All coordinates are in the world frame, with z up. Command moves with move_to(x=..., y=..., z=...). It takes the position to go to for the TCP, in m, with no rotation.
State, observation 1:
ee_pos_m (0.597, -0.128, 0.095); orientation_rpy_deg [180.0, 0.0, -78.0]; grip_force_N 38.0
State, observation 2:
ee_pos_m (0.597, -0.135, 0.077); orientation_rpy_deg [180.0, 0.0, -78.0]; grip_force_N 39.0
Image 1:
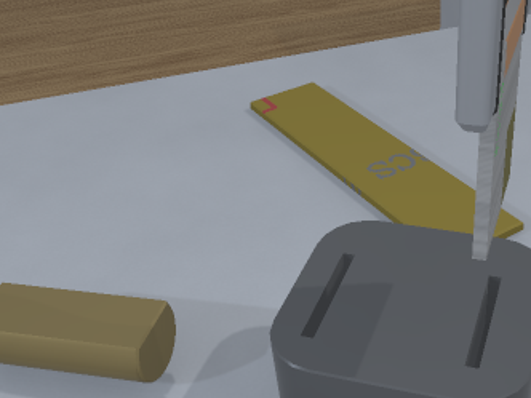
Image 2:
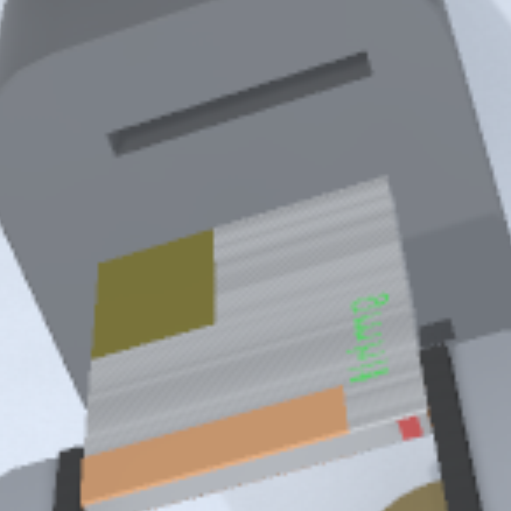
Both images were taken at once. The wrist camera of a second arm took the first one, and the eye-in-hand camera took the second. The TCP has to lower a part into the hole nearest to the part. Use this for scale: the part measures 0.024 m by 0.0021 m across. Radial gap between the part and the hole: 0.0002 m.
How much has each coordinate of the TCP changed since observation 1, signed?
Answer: (0.000, -0.007, -0.018)
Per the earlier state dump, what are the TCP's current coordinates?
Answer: (0.597, -0.135, 0.077)
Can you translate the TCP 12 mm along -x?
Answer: move_to(x=0.585, y=-0.135, z=0.077)
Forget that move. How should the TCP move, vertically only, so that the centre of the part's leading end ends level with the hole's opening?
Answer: move_to(x=0.597, y=-0.135, z=0.054)
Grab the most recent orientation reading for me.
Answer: [180.0, 0.0, -78.0]
